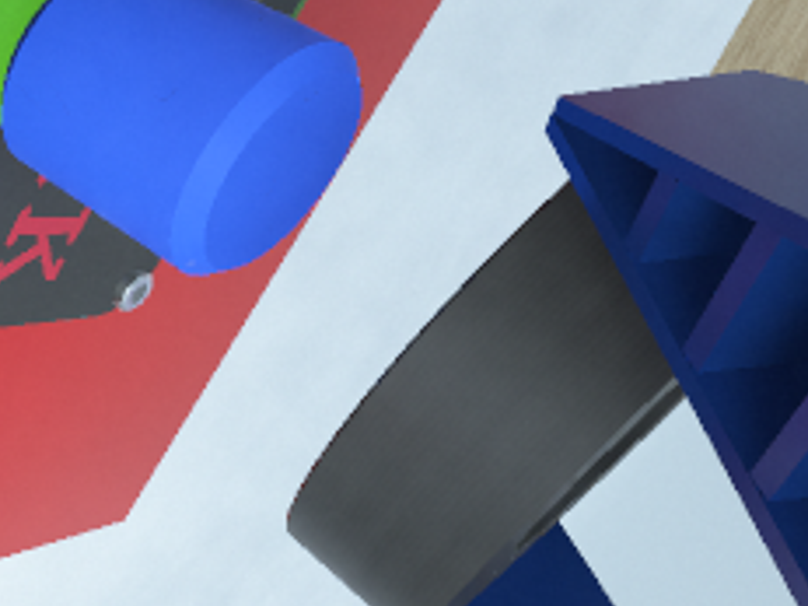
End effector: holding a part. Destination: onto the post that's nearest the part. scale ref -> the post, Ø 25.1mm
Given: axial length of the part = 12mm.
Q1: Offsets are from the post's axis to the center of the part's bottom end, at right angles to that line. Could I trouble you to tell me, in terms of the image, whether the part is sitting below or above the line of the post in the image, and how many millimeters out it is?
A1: Below, 1.7 mm

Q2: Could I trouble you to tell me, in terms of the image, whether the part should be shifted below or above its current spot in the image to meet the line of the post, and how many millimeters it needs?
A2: Above, 1.7 mm

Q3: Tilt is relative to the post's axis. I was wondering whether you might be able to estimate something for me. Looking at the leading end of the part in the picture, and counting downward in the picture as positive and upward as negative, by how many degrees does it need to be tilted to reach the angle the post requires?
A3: +4.8°

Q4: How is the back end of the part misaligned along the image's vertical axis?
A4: Tilted down

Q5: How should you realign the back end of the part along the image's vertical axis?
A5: Tilt it up

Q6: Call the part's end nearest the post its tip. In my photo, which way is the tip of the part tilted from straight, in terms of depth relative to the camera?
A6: Toward the camera

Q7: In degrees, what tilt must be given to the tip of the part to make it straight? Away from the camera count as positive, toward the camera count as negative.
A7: +4.8°
